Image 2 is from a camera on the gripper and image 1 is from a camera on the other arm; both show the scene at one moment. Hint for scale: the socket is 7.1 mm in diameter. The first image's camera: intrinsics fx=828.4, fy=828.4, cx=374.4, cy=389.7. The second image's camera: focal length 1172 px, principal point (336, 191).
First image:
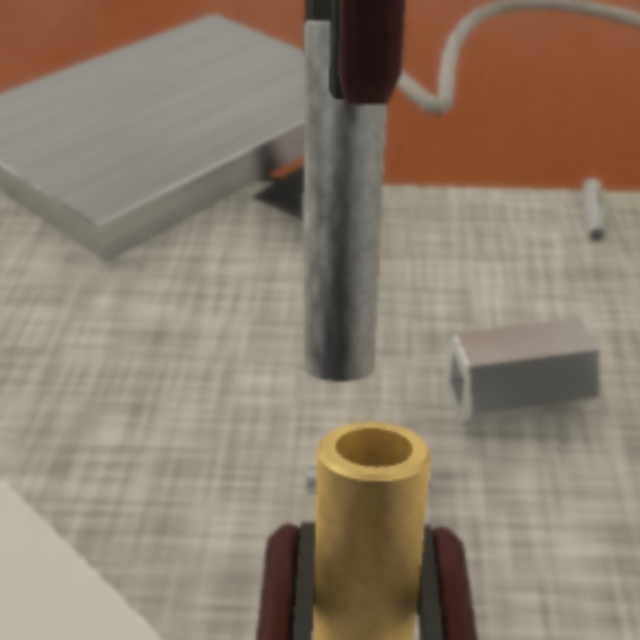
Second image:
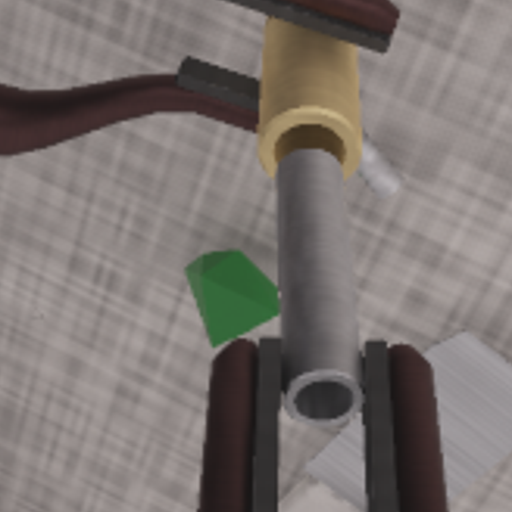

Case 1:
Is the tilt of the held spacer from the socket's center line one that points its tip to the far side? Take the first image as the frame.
no

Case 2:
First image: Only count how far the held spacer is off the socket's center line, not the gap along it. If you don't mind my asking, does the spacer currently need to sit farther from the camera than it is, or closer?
farther
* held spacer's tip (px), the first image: (339, 367)
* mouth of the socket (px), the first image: (374, 446)
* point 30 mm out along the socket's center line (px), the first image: (393, 98)
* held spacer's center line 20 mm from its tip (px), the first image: (345, 121)
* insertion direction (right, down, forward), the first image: [-0.05, 0.90, 0.44]
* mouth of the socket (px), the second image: (309, 152)
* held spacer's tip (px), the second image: (308, 175)
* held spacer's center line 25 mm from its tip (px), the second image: (322, 382)
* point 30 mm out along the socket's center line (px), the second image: (309, 381)
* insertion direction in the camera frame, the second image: [-0.02, -0.62, 0.78]
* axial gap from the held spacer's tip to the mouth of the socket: 8.3 mm
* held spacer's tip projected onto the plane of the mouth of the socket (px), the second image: (309, 122)
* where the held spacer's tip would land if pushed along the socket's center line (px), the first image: (336, 451)
